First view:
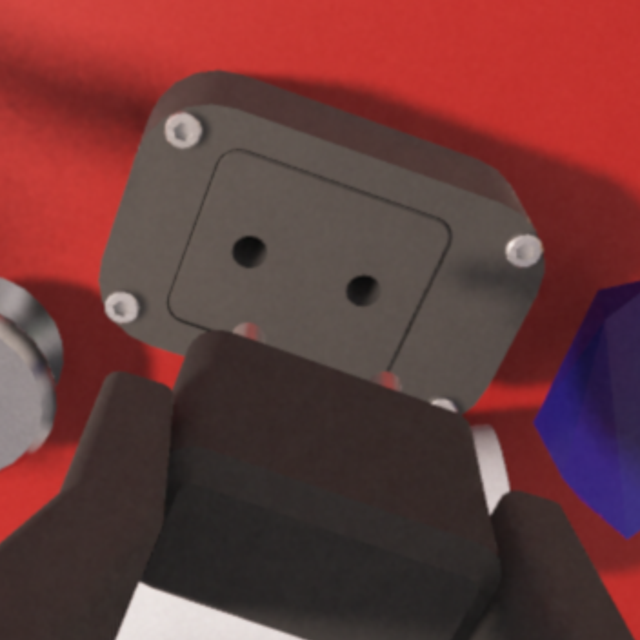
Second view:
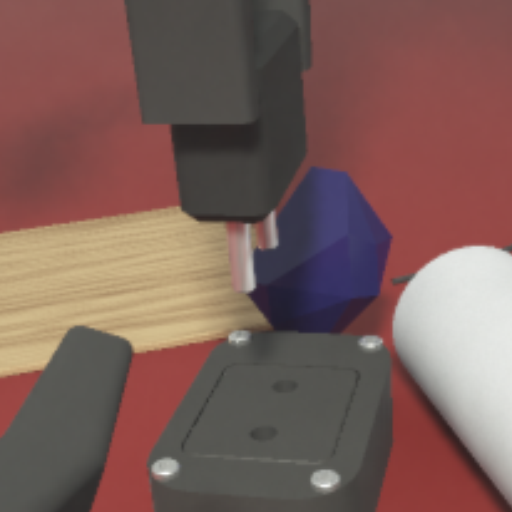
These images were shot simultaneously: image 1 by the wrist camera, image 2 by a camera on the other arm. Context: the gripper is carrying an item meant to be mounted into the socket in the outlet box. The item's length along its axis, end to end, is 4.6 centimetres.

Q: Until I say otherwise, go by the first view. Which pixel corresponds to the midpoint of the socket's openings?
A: [306, 271]
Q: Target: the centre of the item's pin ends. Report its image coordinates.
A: [316, 360]
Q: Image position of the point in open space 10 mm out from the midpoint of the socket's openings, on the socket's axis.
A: [308, 298]
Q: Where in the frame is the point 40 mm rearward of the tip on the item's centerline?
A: [310, 544]
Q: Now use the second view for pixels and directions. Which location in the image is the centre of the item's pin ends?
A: [256, 267]
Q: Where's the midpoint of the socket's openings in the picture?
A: [274, 408]
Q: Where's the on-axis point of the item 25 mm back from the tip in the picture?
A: [244, 145]
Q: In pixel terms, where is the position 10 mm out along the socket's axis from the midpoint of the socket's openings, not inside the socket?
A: [270, 366]
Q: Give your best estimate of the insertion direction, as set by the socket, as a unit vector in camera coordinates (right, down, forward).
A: [0.07, 0.90, 0.43]
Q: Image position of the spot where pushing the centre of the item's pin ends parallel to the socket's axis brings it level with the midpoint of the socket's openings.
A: [268, 408]
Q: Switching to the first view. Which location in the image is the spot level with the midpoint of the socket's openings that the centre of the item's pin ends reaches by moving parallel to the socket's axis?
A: [310, 264]
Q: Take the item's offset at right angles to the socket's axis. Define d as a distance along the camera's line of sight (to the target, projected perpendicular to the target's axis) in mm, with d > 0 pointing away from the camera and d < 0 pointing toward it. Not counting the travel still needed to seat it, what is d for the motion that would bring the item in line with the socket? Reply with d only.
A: 1.2
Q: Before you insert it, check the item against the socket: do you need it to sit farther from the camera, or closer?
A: Farther
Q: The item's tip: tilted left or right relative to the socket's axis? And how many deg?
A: right, 3 degrees
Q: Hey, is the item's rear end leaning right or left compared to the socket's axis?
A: left
